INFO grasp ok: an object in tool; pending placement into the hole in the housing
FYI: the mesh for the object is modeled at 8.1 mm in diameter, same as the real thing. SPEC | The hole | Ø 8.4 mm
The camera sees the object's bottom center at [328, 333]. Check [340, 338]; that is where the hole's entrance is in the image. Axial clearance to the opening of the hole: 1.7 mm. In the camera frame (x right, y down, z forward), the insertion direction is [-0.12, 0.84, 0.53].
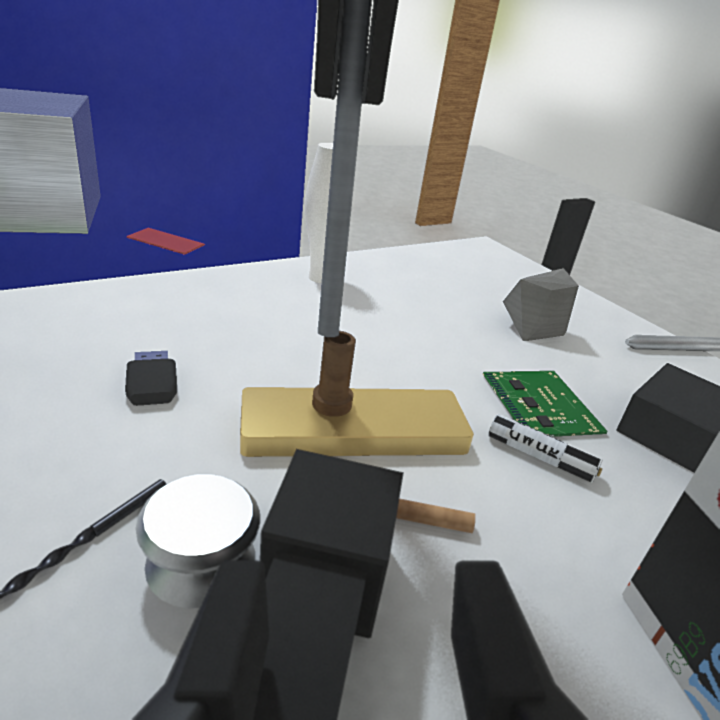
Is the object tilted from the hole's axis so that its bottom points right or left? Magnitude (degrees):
right, 1°
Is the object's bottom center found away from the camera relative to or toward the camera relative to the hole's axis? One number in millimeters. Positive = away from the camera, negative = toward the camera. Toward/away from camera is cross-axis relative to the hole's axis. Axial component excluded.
-0.3
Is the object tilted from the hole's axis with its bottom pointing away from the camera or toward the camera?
toward
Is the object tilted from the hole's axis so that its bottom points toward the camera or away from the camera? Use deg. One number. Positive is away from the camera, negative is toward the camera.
-8
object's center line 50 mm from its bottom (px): [340, 196]
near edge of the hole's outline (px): [339, 343]
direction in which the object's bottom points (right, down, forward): [-0.11, 0.91, 0.40]
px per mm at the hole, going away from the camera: 1.3
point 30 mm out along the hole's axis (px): [349, 264]
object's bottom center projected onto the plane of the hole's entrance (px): [327, 337]
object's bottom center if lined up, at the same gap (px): [340, 334]
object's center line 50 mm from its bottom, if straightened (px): [342, 200]
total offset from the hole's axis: 4.7 mm
